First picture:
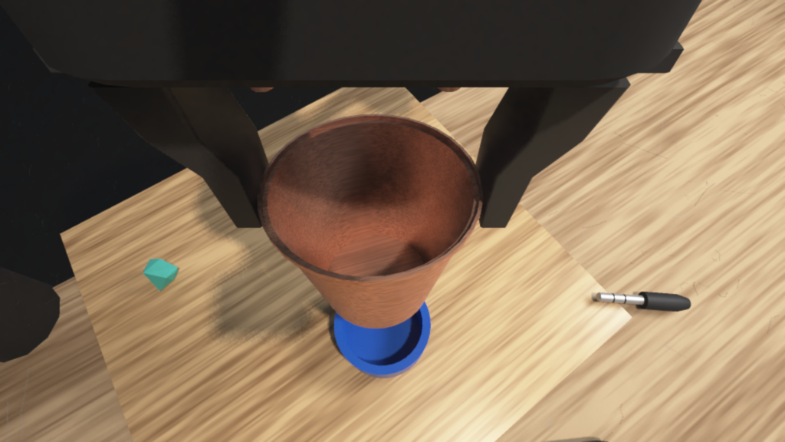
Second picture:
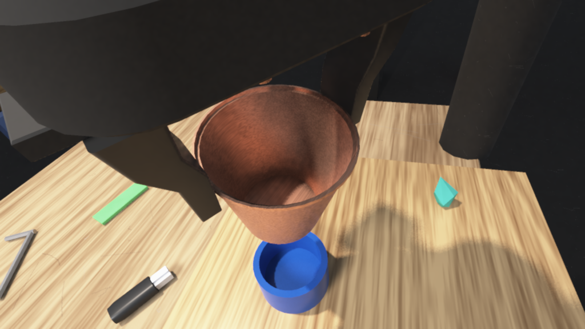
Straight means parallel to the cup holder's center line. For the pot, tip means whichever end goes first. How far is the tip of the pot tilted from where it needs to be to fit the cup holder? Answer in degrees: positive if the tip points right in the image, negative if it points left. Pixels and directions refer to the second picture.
-5°
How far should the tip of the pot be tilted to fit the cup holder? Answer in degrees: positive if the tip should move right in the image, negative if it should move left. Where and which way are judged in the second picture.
+5°
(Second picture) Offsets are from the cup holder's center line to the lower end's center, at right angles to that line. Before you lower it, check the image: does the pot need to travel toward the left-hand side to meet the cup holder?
Yes
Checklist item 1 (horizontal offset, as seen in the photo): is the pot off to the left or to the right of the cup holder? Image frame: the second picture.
Right
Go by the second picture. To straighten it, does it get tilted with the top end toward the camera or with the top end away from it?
Top away
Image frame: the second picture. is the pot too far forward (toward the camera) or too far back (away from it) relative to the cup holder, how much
too far forward, 5.4 mm
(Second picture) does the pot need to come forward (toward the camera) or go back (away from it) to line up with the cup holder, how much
back, 5.4 mm
